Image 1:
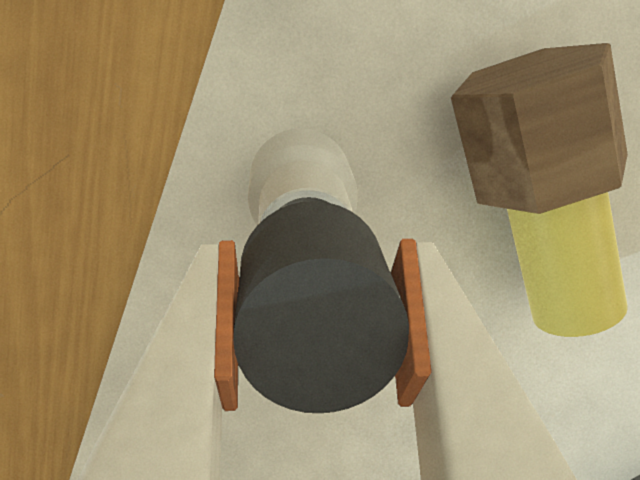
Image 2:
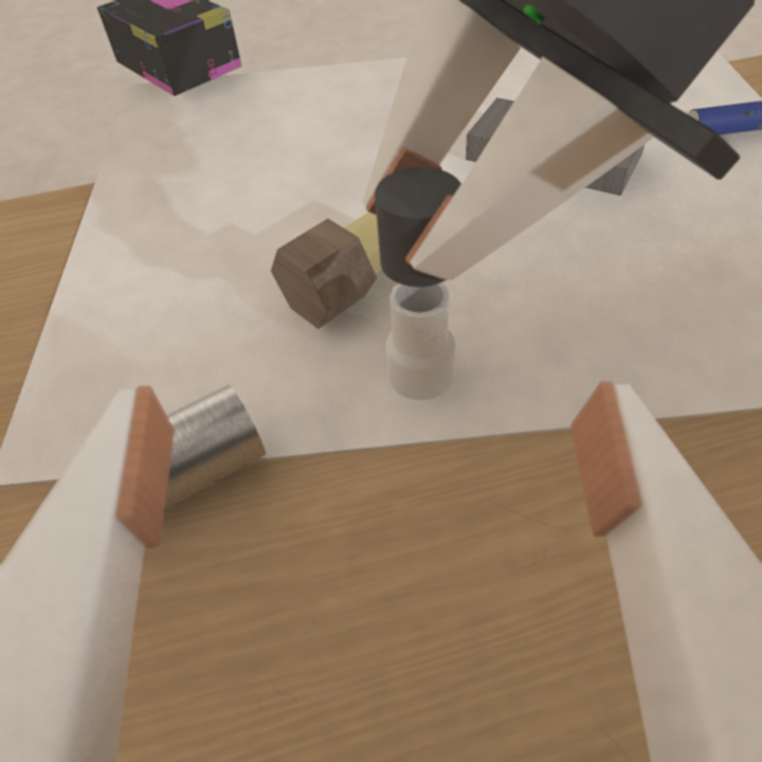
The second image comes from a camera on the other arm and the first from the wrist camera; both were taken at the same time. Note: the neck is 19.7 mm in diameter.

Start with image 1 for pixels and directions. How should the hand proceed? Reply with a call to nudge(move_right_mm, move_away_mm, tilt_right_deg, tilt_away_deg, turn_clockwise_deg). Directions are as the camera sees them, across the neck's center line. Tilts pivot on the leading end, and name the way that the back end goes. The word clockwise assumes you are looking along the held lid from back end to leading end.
nudge(0.1, -0.4, 0, 0, 0)

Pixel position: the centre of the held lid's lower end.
(311, 268)

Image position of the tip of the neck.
(308, 236)

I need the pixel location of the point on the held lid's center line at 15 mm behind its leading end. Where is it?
(317, 307)

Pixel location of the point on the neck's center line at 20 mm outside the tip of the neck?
(313, 279)

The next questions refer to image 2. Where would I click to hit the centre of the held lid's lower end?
(420, 260)

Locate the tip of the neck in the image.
(419, 295)

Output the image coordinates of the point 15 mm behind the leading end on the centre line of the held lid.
(419, 221)

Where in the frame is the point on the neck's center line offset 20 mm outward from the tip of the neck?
(418, 247)

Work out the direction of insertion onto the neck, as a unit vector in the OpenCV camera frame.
[0.06, 0.63, 0.77]

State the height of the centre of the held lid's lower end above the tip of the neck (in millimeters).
14

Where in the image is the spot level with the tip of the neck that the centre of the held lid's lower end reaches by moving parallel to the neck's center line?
(420, 294)

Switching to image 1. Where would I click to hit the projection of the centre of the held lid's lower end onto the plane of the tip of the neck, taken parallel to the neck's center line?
(307, 238)

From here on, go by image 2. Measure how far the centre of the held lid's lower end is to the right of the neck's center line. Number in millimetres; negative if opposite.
0
